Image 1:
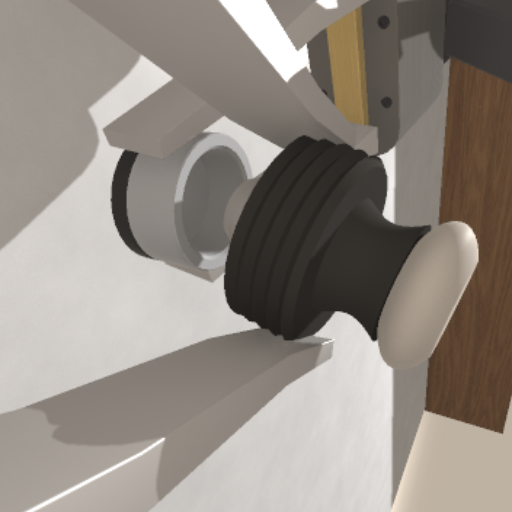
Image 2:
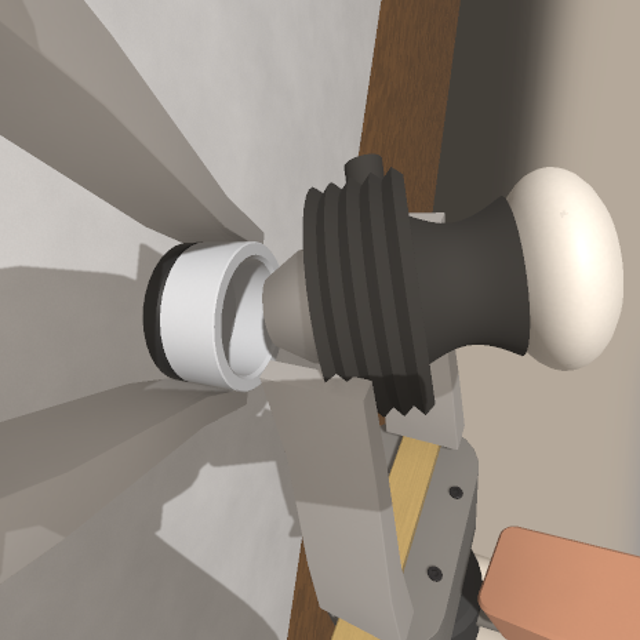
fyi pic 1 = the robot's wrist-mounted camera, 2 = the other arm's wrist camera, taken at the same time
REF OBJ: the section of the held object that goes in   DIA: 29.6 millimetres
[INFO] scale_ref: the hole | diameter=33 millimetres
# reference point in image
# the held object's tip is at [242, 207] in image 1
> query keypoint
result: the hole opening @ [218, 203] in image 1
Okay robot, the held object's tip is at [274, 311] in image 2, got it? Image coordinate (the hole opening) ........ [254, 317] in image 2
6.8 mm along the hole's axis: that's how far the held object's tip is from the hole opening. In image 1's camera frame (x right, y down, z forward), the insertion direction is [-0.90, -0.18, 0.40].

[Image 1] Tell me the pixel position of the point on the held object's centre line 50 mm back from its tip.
[389, 278]

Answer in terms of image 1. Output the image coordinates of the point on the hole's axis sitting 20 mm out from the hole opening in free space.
[275, 212]

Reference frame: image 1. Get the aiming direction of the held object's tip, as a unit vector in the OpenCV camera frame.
[-0.85, -0.43, 0.32]

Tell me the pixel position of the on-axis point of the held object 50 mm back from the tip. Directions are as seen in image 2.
[489, 279]

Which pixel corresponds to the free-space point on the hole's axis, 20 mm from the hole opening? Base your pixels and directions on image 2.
[323, 324]

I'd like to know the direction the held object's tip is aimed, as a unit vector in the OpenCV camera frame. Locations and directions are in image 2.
[-0.90, 0.13, 0.42]

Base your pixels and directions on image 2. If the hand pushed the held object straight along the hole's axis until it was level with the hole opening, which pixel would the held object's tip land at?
[251, 310]

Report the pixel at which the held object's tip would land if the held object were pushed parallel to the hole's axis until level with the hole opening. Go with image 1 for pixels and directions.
[224, 205]

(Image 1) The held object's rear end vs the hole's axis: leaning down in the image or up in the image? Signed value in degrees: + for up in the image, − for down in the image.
-15

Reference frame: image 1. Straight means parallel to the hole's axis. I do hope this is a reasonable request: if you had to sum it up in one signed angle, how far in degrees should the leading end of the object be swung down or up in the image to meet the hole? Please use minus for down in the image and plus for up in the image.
-15°

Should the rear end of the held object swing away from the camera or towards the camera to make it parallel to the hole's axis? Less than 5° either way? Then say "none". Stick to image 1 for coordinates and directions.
none

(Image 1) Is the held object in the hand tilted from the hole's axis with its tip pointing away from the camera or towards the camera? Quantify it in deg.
towards, 3°

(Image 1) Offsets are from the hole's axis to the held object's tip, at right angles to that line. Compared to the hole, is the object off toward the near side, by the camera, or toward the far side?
Toward the far side, 3 mm.

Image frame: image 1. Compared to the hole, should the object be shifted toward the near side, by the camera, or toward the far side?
Toward the near side, 3 mm.
